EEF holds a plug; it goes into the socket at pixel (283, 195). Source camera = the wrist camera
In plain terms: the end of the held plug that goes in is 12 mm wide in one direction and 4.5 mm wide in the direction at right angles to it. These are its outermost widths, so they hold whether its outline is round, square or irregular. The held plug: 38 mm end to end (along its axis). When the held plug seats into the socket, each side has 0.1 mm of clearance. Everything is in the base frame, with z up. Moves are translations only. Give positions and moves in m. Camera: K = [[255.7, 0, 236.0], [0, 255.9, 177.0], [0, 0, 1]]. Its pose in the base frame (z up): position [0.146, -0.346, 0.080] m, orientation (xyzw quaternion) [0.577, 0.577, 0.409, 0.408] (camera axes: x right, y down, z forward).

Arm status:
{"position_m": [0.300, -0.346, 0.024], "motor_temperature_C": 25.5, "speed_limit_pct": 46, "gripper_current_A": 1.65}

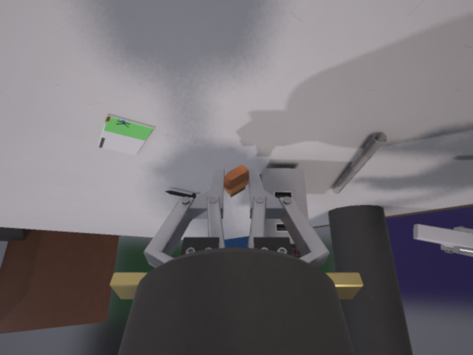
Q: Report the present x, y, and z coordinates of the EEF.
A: [0.300, -0.346, 0.024]
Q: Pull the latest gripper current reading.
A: 1.65 A
